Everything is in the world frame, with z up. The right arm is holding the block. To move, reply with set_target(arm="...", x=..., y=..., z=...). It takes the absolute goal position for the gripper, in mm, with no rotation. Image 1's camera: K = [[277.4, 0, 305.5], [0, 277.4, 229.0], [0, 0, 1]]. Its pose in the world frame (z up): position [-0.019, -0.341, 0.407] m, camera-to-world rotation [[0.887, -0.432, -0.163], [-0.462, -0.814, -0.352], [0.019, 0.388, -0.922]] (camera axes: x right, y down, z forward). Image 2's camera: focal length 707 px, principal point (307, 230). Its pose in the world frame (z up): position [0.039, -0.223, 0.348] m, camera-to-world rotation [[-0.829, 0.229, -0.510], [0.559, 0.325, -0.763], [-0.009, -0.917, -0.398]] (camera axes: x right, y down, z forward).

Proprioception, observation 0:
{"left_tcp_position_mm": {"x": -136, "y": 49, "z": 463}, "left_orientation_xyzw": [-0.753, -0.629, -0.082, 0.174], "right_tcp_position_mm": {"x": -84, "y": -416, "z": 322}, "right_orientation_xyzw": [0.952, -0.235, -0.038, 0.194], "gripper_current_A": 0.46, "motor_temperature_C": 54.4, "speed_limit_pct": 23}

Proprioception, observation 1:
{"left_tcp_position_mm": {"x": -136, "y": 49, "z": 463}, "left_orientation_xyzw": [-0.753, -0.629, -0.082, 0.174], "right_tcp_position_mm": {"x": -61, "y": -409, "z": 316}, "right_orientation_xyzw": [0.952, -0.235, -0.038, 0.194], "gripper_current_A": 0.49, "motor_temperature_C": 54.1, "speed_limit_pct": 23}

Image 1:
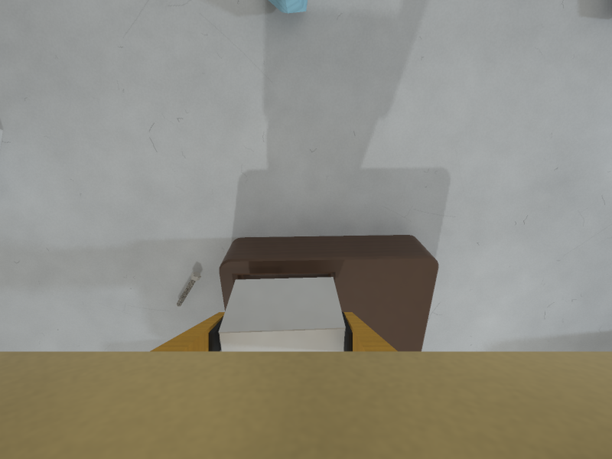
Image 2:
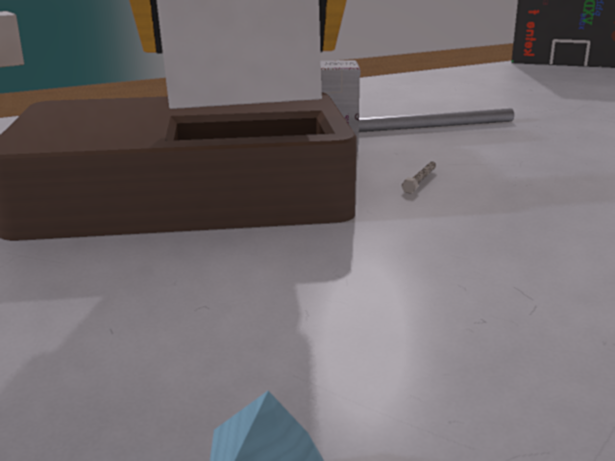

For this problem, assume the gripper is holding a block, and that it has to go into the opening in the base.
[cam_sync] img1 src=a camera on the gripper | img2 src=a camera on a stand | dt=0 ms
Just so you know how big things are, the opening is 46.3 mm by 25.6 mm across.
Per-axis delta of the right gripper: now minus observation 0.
{"x": 23, "y": 7, "z": -6}
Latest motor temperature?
54.1 C
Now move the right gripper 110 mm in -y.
set_target(arm="right", x=-61, y=-519, z=316)
